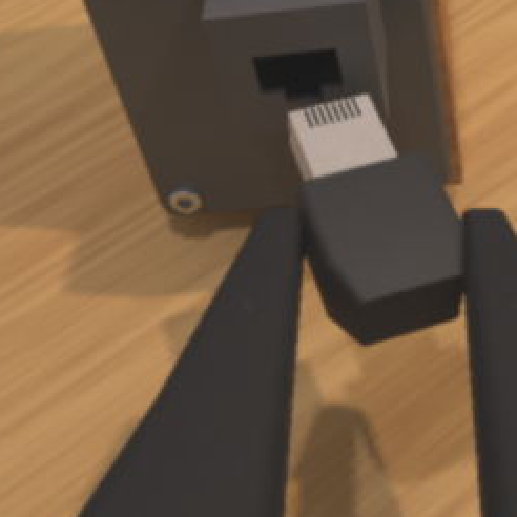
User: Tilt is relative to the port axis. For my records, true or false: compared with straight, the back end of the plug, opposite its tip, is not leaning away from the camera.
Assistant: False
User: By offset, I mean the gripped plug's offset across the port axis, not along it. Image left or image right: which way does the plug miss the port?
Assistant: Image right
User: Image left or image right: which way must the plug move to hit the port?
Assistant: Image left
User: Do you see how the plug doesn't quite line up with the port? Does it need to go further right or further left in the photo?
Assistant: It needs to go further left.
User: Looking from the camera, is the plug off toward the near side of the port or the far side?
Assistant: Far side
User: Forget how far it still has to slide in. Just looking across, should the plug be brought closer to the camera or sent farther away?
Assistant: closer
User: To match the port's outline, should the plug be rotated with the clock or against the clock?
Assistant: against
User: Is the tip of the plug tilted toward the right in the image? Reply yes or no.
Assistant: no
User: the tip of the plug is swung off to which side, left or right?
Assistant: left
